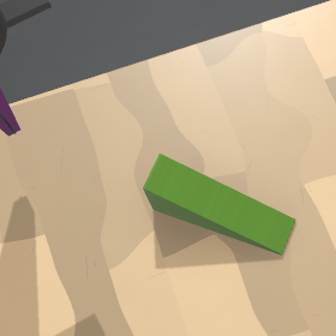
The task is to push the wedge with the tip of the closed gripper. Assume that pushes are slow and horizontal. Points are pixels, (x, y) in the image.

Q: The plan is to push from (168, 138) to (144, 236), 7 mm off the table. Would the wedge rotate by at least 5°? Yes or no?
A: Yes
